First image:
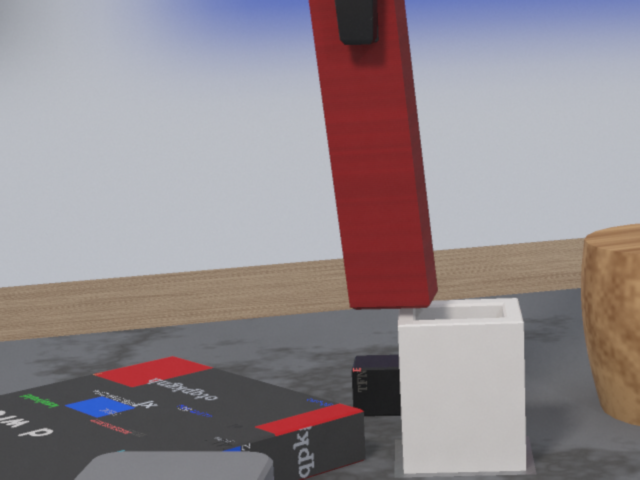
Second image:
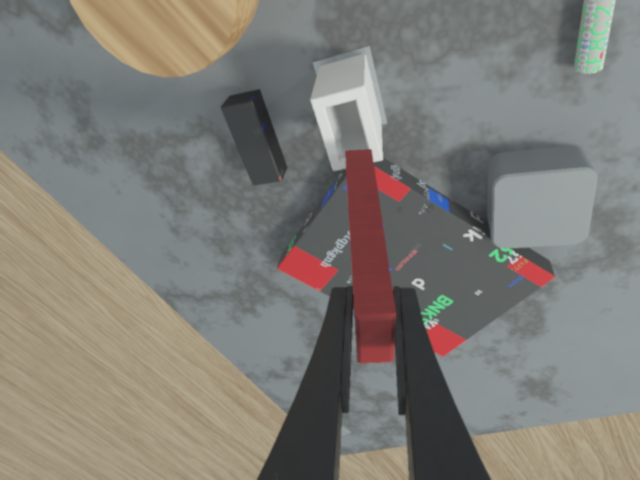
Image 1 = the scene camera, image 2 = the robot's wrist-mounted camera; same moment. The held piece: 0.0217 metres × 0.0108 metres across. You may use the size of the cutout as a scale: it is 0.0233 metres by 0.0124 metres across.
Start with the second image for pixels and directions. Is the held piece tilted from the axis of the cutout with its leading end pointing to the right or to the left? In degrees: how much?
5° left
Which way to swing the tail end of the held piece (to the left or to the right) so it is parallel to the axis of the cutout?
left
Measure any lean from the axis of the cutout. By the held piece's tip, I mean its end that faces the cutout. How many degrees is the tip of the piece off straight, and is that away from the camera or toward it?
3°, toward the camera
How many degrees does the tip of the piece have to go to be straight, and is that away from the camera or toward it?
3°, away from the camera
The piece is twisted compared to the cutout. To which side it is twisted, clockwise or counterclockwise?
Clockwise
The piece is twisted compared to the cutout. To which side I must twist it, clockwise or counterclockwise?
Counterclockwise
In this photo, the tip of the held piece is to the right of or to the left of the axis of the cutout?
right
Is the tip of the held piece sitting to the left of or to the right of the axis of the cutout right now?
right
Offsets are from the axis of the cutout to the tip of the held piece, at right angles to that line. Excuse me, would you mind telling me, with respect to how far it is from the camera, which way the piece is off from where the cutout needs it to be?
Too far from the camera
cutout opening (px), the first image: (459, 311)
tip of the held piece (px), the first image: (394, 303)
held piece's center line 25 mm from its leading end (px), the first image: (383, 213)
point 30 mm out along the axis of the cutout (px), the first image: (456, 201)
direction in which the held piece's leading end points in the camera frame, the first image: [0.13, 0.95, 0.30]
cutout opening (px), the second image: (347, 131)
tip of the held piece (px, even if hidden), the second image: (358, 171)
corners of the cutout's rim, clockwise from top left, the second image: (324, 108), (355, 100), (369, 153), (340, 159)
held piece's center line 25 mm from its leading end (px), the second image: (362, 207)
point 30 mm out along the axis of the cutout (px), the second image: (344, 167)
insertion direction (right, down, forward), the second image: [0.09, -0.61, 0.79]
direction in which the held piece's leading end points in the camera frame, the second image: [0.01, -0.66, 0.75]
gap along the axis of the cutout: 2.9 mm
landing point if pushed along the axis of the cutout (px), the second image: (358, 167)
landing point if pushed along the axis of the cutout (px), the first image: (395, 313)
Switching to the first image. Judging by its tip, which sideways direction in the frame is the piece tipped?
Right
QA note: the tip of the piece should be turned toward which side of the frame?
Left
